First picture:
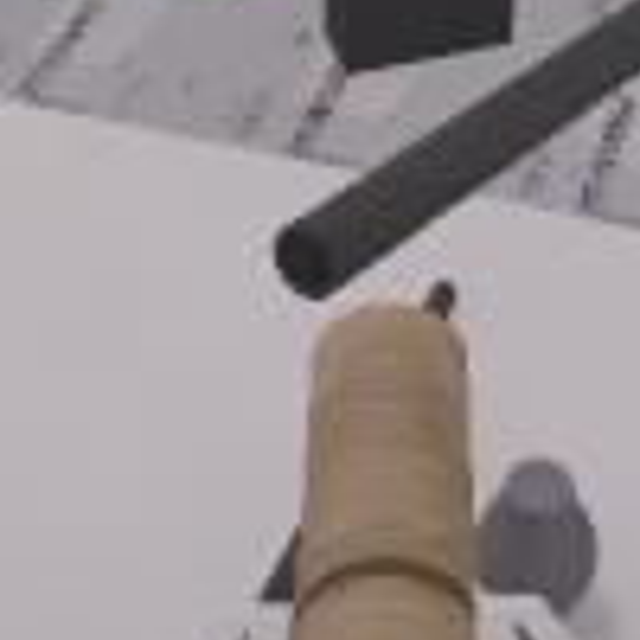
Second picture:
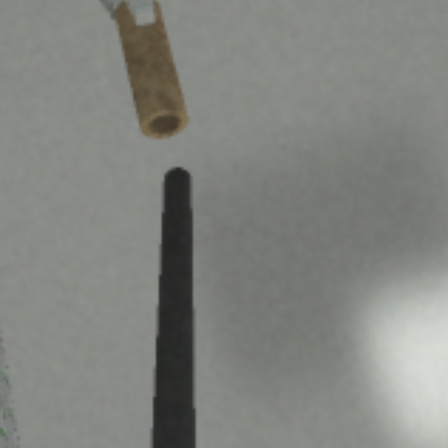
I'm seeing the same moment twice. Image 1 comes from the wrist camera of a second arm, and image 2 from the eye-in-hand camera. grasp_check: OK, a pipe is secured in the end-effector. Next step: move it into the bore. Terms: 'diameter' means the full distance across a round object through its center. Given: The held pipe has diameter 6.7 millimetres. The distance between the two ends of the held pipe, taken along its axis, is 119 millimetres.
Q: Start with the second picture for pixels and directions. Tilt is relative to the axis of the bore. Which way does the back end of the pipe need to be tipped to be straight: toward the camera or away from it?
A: The back end needs to be tipped away from the camera.
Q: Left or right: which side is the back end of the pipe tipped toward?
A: Left
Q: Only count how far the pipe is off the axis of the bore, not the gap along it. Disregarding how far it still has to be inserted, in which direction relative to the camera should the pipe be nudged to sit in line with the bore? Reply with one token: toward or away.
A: toward
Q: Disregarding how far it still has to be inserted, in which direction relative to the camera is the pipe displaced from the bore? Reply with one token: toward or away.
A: away
